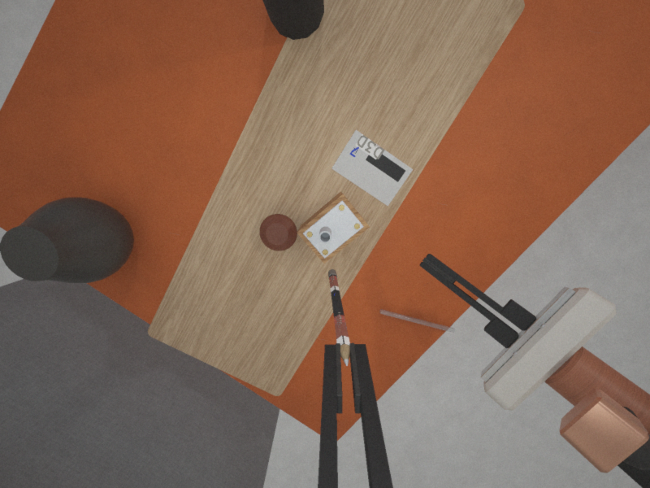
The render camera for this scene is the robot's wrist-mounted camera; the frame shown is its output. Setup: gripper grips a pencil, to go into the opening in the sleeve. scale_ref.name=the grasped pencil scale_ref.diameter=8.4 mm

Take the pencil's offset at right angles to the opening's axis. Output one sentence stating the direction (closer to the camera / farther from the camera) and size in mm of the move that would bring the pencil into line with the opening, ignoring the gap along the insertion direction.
Move it 34 mm closer to the camera.
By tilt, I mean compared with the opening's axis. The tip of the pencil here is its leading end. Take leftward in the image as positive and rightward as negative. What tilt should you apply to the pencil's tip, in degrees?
-2.5°
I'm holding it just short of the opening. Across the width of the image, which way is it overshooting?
To the right.
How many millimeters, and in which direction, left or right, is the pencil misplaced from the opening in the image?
7 mm, right
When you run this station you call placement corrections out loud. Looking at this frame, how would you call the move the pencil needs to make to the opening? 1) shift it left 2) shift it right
1
